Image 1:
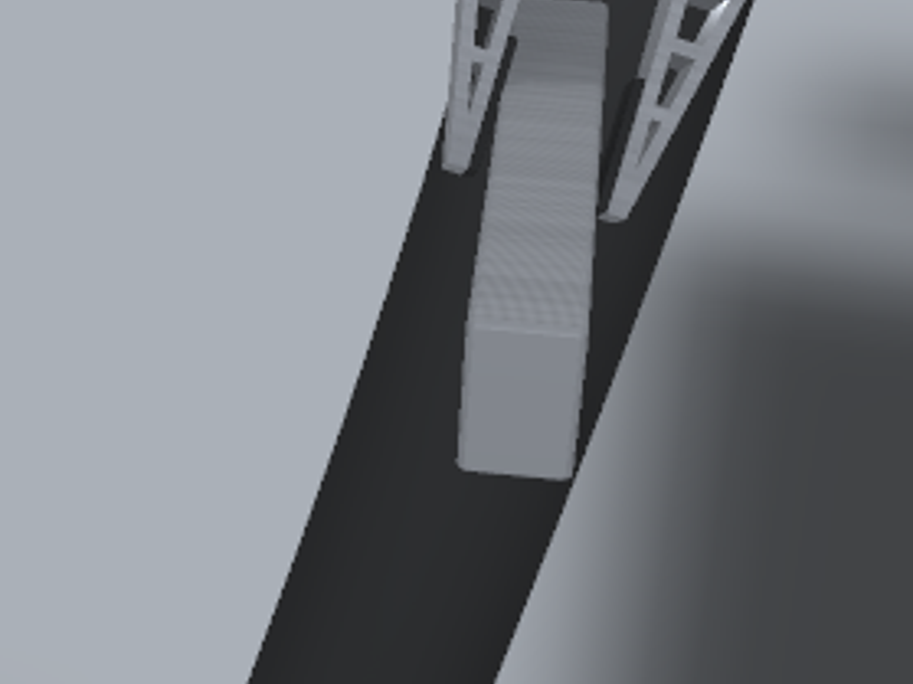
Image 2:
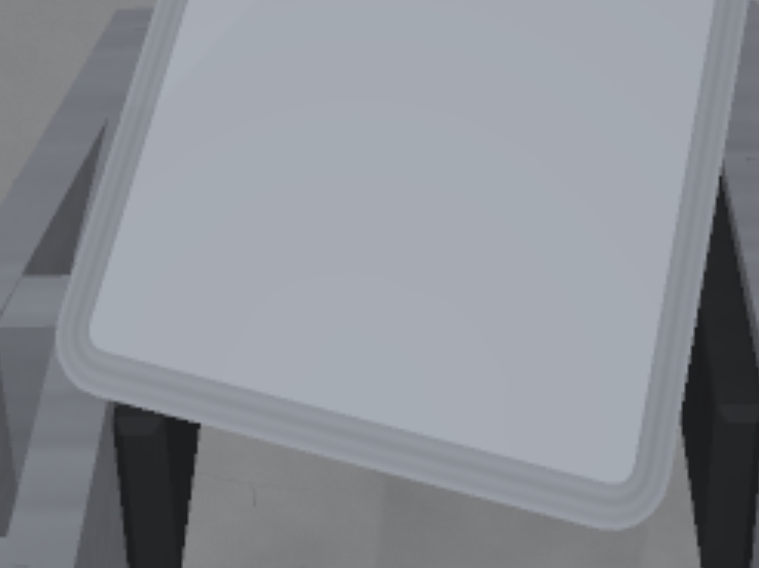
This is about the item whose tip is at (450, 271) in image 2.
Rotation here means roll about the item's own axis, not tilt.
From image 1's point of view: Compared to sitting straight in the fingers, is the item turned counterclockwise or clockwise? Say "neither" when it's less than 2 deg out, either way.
counterclockwise
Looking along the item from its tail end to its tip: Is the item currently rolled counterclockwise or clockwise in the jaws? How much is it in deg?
clockwise, 14 deg
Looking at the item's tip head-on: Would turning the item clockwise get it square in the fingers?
yes
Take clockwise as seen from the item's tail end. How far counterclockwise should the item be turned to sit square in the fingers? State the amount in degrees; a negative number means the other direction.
+14
